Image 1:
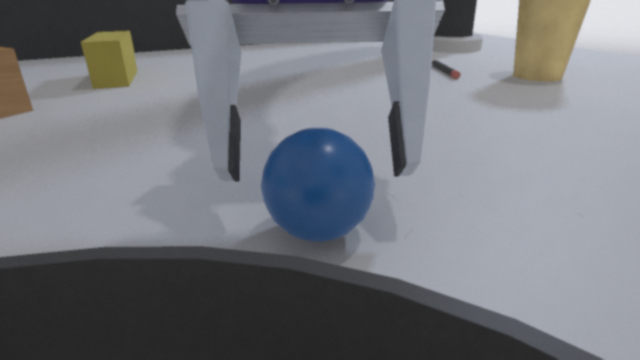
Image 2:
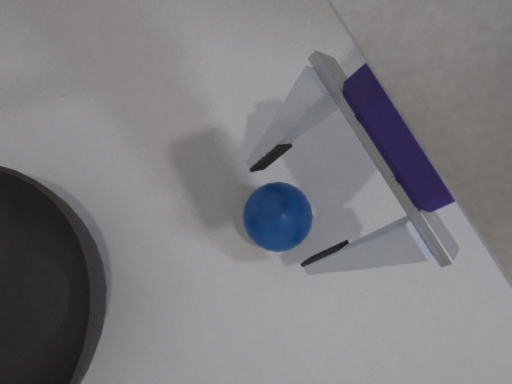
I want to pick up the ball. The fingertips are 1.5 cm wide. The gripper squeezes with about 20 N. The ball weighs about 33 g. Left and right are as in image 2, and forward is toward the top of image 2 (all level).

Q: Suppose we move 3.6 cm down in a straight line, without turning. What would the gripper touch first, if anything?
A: The table
